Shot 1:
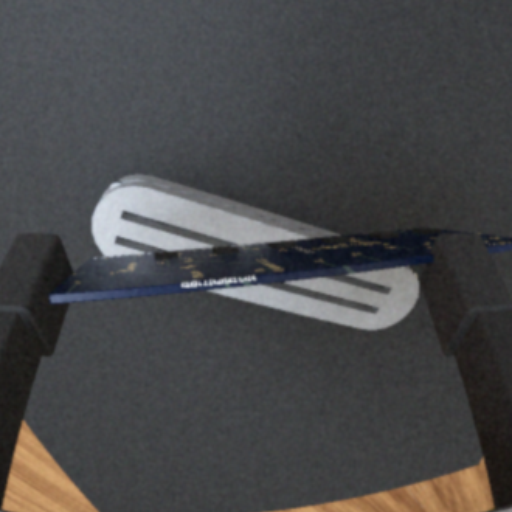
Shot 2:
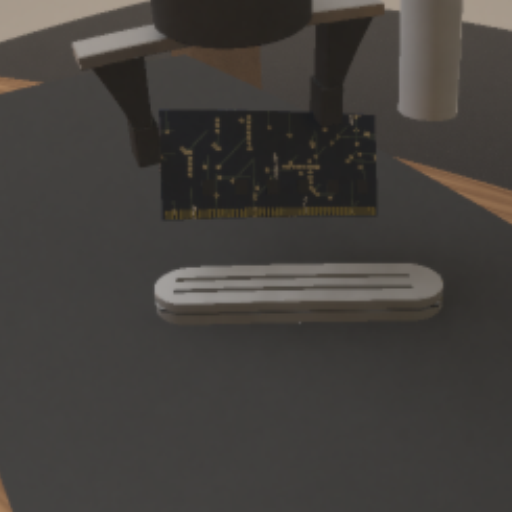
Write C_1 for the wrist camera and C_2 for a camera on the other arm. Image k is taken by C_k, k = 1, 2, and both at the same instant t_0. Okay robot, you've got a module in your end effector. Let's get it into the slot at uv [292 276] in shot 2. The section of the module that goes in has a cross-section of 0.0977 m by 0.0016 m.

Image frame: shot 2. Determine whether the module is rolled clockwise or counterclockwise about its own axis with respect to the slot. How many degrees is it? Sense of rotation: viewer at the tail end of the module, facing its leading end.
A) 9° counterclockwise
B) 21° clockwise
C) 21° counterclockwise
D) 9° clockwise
C
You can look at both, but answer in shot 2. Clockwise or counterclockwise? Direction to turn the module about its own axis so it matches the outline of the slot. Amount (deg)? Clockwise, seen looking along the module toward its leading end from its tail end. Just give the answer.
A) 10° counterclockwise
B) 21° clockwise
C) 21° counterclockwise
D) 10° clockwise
B
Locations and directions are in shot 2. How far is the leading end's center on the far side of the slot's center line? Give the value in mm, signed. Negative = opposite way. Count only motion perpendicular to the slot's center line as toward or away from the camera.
16
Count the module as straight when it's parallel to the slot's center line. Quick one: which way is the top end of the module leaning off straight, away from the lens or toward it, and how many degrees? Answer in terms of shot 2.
Away from the lens, 26°
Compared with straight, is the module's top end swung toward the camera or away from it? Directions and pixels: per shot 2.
The top end is swung away from the camera.
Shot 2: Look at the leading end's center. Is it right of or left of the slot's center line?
Left
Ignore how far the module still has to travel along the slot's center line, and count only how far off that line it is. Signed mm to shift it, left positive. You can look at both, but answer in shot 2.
-7 mm
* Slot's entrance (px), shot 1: [267, 256]
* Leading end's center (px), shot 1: [273, 244]
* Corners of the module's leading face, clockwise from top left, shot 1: [99, 256], [416, 228], [416, 233], [100, 262]
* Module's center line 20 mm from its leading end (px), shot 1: [296, 252]
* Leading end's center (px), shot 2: [274, 217]
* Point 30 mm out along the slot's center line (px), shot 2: [291, 212]
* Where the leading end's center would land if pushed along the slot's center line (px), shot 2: [276, 259]
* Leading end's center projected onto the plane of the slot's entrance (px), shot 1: [265, 211]
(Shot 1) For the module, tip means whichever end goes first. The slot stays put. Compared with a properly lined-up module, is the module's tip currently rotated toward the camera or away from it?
The tip is rotated 22° away from the camera.
